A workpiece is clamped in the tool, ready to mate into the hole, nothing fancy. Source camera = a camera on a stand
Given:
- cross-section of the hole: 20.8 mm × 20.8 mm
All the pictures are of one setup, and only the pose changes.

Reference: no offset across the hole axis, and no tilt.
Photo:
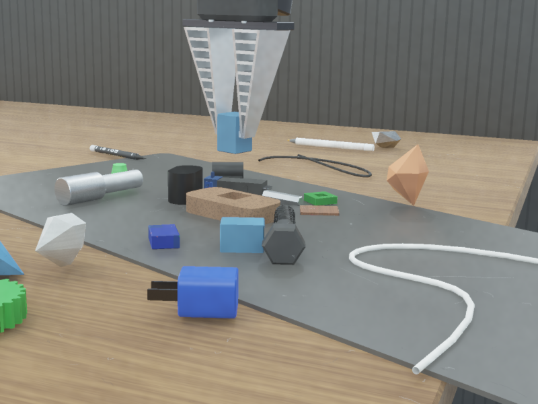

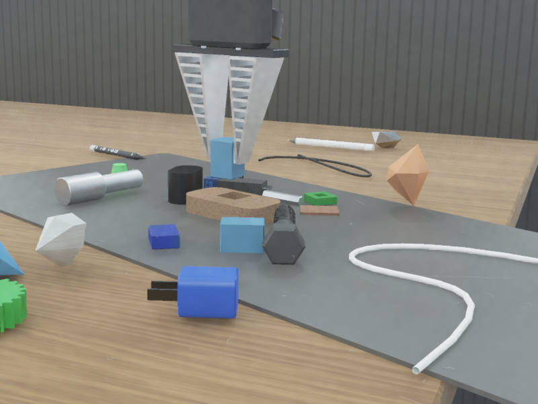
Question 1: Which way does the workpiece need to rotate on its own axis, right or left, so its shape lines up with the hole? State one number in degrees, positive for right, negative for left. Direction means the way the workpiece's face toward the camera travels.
-10
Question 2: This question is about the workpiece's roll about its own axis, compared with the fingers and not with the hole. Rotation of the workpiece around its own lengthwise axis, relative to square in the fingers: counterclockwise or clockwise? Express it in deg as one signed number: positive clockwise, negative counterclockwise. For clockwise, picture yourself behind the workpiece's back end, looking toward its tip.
-6
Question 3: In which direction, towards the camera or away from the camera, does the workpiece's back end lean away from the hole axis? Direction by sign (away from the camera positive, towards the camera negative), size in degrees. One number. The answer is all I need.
0
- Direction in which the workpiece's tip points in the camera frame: [-0.02, 0.97, 0.24]

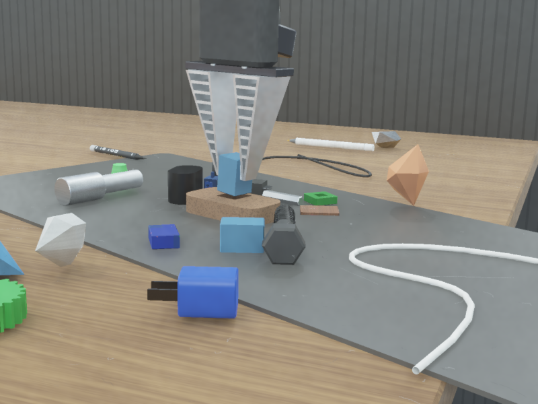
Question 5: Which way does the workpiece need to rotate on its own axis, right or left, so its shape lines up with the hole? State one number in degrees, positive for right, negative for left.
2
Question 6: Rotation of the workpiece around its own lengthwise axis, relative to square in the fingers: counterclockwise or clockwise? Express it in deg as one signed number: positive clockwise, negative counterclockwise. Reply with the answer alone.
0
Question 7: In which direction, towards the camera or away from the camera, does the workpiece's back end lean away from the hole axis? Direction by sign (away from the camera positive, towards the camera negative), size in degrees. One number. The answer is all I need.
-3
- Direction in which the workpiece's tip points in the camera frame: [-0.08, 0.96, 0.28]

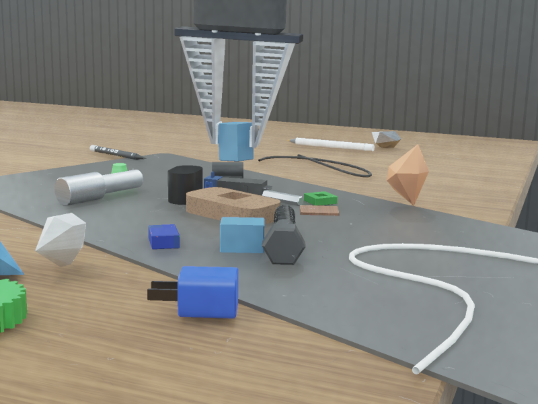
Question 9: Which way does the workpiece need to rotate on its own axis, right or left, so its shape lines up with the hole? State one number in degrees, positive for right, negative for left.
-2
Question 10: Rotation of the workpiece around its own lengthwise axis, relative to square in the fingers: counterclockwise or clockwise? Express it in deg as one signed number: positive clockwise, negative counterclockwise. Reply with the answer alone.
27
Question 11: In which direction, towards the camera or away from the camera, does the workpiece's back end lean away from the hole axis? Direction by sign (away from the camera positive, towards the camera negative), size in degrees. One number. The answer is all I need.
5
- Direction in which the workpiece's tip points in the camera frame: [0.02, 0.99, 0.15]

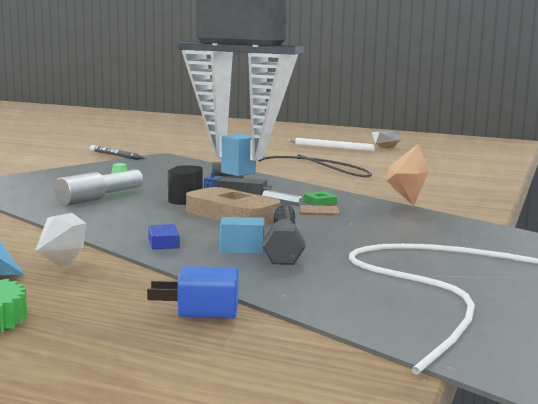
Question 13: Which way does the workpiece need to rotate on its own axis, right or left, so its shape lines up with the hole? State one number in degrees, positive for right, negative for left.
4
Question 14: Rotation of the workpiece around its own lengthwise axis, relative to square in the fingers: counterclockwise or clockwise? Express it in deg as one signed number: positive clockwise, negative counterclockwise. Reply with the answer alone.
22
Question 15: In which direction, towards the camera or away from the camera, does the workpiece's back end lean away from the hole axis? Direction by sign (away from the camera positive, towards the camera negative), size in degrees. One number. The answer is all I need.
0
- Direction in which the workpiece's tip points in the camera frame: [-0.02, 0.97, 0.24]

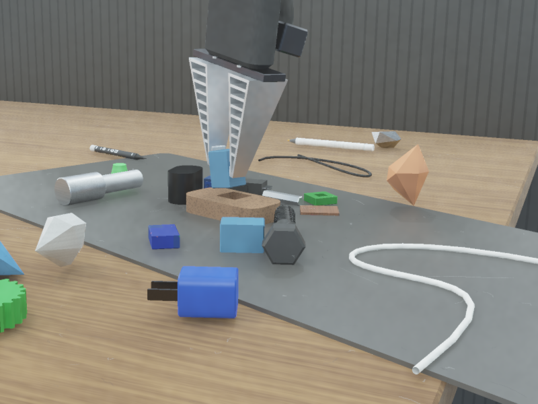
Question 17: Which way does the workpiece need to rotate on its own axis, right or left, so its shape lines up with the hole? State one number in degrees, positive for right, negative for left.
-1
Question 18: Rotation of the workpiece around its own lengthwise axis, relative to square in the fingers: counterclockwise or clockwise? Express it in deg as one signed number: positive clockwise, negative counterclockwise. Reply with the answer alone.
-15
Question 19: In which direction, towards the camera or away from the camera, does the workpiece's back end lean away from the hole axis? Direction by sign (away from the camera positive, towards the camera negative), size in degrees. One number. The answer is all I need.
7
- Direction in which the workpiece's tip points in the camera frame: [0.10, 0.99, 0.12]

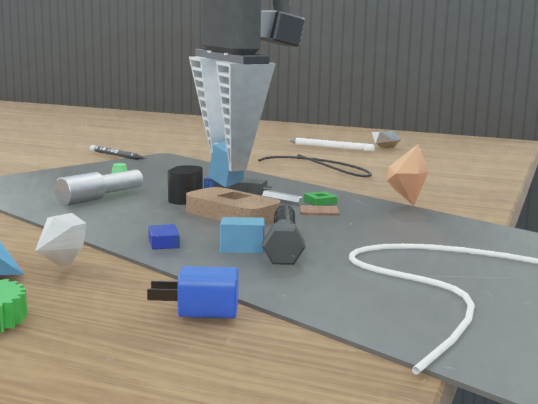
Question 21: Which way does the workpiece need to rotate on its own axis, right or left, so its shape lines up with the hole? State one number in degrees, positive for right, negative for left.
0
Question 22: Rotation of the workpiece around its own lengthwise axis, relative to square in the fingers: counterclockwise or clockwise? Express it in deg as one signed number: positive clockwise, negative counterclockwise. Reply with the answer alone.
-25
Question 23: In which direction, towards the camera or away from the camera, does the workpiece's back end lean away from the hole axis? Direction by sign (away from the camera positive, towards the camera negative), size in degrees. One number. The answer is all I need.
-17
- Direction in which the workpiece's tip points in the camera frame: [-0.18, 0.85, 0.49]

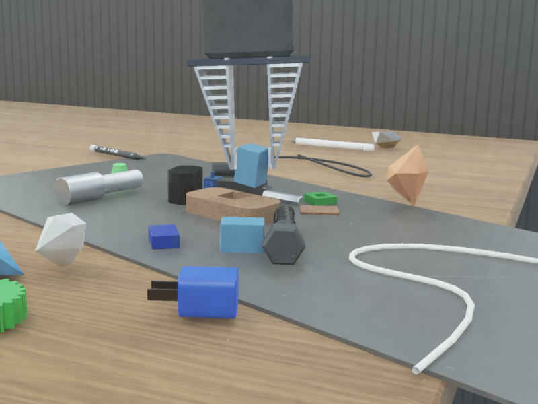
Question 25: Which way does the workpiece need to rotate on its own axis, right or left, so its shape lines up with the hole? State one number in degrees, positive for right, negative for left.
-12
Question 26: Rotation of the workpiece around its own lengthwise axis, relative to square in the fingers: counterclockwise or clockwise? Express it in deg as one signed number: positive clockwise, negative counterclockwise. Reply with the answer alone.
25
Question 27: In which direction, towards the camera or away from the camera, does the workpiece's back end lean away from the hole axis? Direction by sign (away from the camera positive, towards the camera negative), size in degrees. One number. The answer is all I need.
-5
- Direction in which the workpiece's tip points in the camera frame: [-0.13, 0.94, 0.32]
